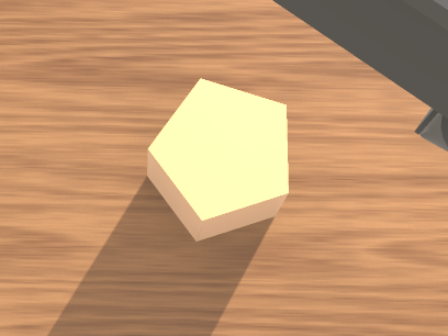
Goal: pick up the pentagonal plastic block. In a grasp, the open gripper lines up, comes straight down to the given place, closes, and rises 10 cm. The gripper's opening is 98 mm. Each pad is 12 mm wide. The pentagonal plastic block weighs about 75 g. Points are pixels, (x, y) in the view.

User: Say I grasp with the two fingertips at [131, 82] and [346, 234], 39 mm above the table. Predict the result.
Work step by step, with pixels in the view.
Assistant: Way in: clear.
The fingers overlap it by 4 mm from their tips.
Width at the pads: 50 mm
Once gripped, the pads press on it head-on.
Weight: about 75 g
Center of mass: [221, 162], 2 mm horizontally from the middle of where it's gripped
The pads can hold that.
Answer: It's held firmly, and lifts cleanly.
